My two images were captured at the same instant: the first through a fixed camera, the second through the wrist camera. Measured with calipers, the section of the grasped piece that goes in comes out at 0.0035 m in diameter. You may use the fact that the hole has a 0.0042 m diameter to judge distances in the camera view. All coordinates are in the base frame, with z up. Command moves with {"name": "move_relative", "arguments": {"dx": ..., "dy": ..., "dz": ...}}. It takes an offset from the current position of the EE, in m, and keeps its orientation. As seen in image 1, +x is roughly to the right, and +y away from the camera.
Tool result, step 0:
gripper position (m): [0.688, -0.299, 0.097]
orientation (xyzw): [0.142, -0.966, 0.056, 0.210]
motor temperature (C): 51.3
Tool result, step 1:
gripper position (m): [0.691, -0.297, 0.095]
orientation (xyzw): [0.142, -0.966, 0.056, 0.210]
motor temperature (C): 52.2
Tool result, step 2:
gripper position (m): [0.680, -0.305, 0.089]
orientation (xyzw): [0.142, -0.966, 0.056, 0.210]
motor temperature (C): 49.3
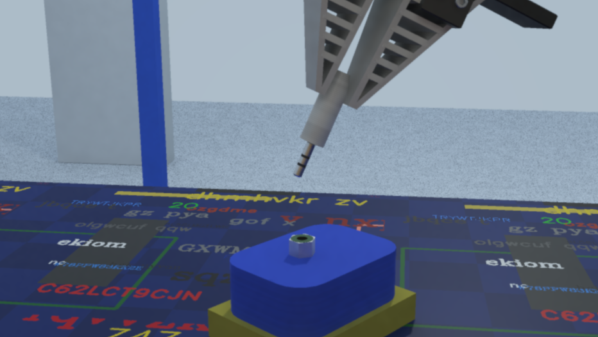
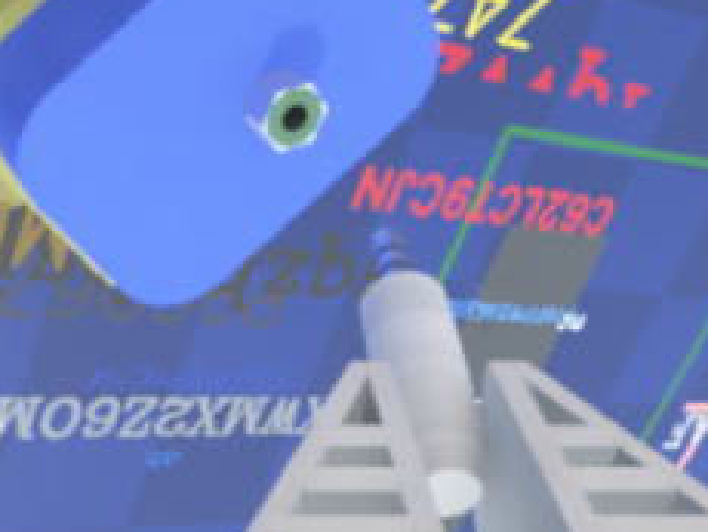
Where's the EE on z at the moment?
0.089

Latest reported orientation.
[0.142, -0.966, 0.056, 0.210]
